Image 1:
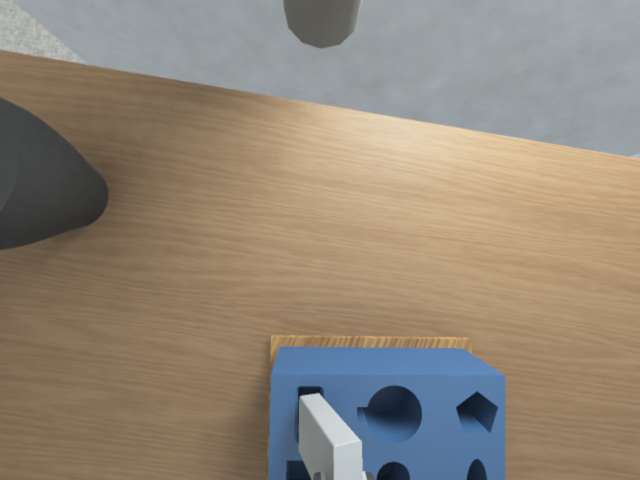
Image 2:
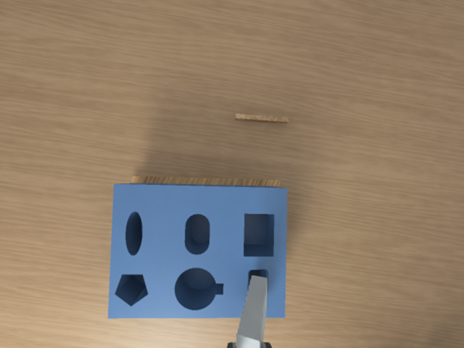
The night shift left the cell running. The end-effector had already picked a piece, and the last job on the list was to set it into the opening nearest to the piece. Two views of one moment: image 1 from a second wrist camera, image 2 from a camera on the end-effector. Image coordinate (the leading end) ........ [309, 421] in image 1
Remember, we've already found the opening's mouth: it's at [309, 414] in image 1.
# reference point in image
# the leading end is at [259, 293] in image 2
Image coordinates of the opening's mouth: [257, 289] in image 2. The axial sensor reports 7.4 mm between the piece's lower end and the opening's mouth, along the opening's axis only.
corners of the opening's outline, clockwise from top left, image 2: [249, 270], [266, 270], [266, 307], [248, 307]
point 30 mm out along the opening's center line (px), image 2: [264, 309]
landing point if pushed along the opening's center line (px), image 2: [257, 288]

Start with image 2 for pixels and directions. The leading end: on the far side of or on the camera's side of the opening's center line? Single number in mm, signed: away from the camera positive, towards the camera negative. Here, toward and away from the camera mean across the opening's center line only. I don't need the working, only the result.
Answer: -0.5

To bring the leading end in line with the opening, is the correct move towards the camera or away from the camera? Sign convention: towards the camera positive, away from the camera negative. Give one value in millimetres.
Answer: -0.5
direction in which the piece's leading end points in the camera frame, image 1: [-0.34, 0.17, 0.93]
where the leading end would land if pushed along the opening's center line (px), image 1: [309, 415]
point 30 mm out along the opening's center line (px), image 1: [309, 445]
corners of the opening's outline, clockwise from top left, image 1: [298, 388], [321, 388], [320, 440], [296, 440]

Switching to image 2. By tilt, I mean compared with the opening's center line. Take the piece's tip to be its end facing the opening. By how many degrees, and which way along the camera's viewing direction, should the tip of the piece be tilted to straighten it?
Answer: 3° away from the camera

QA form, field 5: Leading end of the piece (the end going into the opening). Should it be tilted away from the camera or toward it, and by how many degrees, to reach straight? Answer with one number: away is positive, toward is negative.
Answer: 3°

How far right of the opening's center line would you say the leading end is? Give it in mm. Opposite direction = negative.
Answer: -0.1
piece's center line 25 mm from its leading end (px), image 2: [255, 314]
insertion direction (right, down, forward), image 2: [-0.04, 0.03, 1.00]

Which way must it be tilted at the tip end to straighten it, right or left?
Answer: left

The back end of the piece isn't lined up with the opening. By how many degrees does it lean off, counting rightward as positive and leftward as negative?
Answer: -19°
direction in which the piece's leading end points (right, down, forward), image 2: [0.26, -0.11, 0.96]
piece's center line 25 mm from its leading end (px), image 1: [321, 441]
